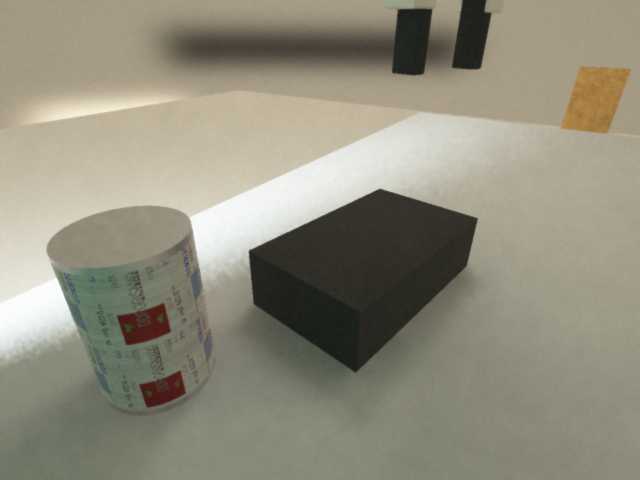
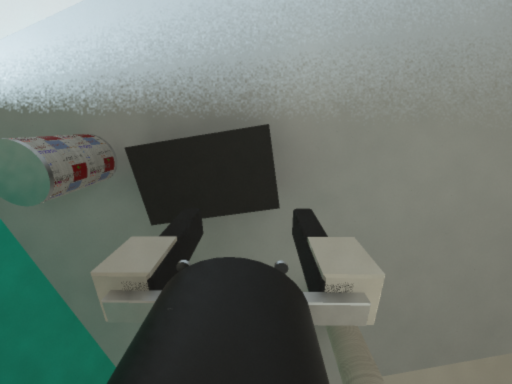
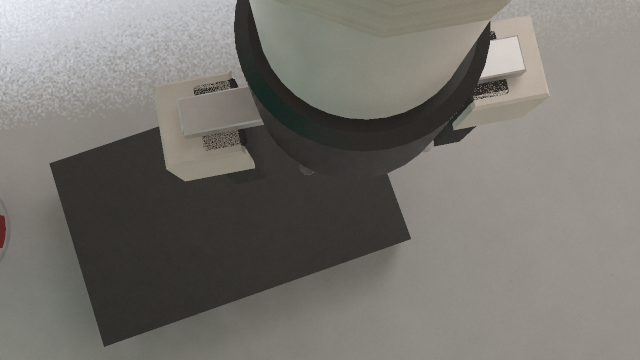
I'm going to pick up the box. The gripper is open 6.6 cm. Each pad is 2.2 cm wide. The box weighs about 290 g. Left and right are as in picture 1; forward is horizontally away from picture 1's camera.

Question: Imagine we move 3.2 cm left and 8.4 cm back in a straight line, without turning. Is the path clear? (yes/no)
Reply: yes
